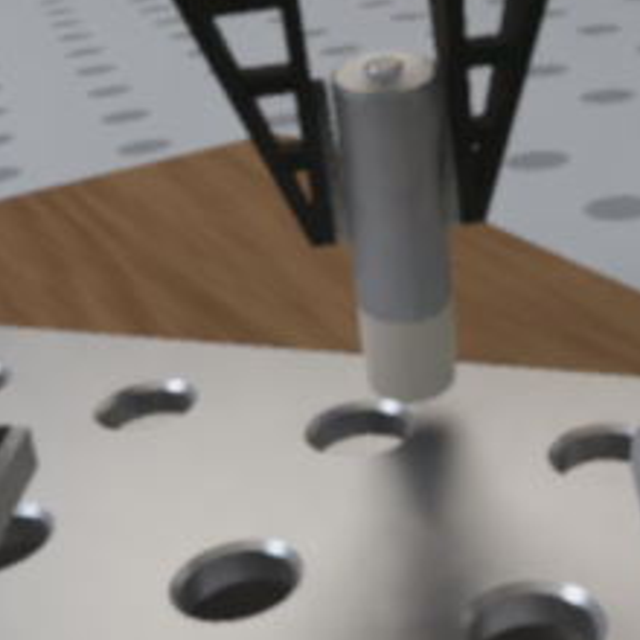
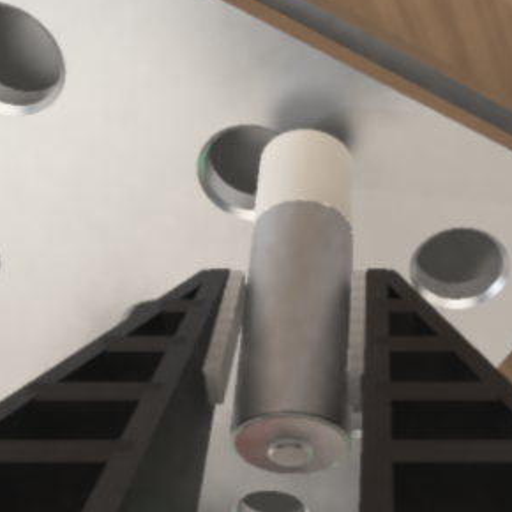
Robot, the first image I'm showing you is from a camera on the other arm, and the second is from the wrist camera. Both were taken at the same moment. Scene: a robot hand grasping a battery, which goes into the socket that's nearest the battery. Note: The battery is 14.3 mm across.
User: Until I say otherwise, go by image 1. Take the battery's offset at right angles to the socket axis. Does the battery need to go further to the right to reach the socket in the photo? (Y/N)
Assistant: N
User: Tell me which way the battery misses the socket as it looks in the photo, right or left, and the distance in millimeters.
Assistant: Right, 9.3 millimeters
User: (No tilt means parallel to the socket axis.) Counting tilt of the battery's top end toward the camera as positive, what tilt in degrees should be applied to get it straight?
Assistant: -11°
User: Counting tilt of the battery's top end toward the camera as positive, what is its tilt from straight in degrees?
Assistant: 11°
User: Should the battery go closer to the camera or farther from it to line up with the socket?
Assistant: Closer
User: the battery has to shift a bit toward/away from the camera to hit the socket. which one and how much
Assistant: toward, 5.0 mm
